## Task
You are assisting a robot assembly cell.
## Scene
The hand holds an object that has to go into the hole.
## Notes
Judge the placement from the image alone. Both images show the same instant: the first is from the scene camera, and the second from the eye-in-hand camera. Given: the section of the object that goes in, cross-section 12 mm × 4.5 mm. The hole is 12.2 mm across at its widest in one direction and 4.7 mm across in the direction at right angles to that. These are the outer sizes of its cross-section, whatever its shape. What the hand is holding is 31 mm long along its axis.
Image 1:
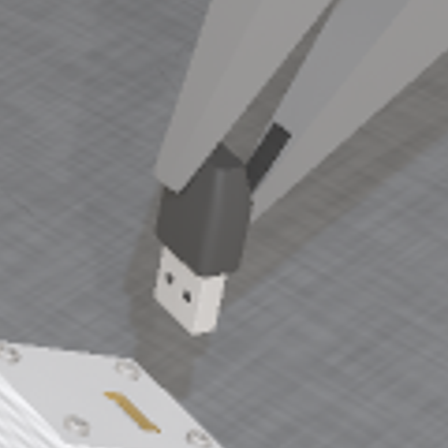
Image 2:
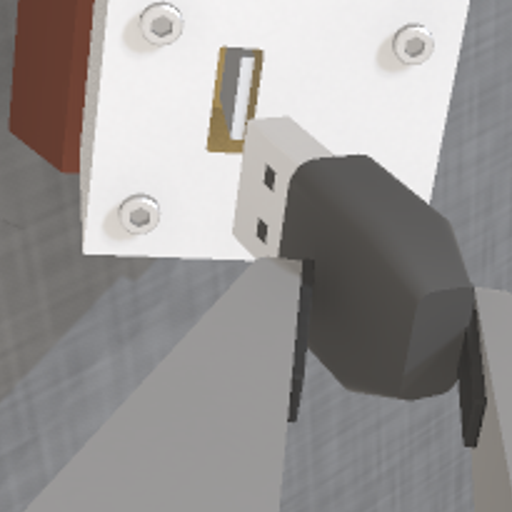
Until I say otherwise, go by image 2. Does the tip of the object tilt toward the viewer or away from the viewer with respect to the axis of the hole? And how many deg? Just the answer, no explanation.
6° toward
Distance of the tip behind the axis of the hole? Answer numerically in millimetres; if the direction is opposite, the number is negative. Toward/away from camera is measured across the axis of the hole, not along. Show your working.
Image 2: tip at (259,175), hole at (234,101)
Image 1: tip at (183,314), hole at (131,411)
Let g be the gap along the axis, d the offset away from image 2's camera, and s the offset to the right in image 2
s ≈ 0.3 mm
In image 2 it looks 7.3 mm out along the axis: 0.42 g + 0.91 d = 7.3
In image 1 it looks 18.0 mm out along the axis: 0.94 g + 0.13 d - 0.32 s = 18.0
Solving: g = 19.4 mm, d = -0.9 mm
So: -0.9
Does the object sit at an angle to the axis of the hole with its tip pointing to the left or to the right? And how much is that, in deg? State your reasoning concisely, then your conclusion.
Tip at (259,175)
30 mm back along its center line: (433,339)
If it were straight, that would be at (312,356)
The difference has a component of 121.9 px to the right
At about 13.15 px/mm, that's 121.9 / 13.15 = 9.3 mm
Its back end leans asin(9.3 / 30) = 18° that way, so its tip points to the left
So: 18° left
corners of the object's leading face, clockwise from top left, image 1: (152,297), (175,292), (215,331), (192,336)
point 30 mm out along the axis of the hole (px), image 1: (207,255)
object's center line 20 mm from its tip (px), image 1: (204,210)
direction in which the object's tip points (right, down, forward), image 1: [-0.17, 0.88, 0.45]
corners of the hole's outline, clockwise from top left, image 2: (219,46), (264,49), (249,154), (205,151)
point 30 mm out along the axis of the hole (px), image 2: (274,239)
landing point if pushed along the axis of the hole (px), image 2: (235,93)
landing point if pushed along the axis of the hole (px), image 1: (134,414)
